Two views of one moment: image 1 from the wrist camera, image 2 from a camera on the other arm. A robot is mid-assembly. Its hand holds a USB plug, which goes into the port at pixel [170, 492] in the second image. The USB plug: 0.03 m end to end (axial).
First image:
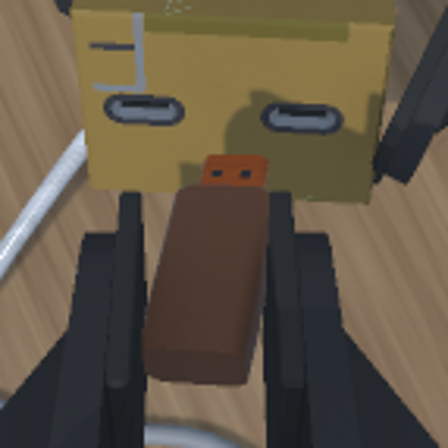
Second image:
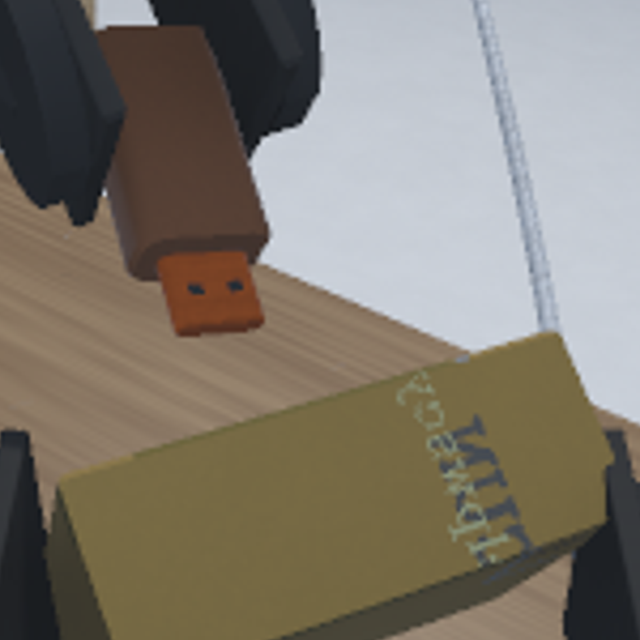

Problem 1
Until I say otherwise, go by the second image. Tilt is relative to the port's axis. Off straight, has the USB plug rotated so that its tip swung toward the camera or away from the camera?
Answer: Toward the camera

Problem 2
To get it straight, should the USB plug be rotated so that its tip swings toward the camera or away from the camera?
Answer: Away from the camera

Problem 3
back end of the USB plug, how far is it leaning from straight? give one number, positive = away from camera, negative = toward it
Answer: +7°

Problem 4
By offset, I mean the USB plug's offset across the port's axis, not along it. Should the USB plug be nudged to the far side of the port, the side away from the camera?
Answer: Yes

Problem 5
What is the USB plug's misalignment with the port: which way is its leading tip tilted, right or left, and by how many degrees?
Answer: Left, 4 degrees

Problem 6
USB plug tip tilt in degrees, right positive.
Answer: -4

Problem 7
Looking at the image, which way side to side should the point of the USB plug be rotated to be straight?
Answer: Right

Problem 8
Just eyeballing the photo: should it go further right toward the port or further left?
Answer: It should go further left.

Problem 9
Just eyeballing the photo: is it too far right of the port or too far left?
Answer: It's too far right.

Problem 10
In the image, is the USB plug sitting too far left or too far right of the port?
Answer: Right
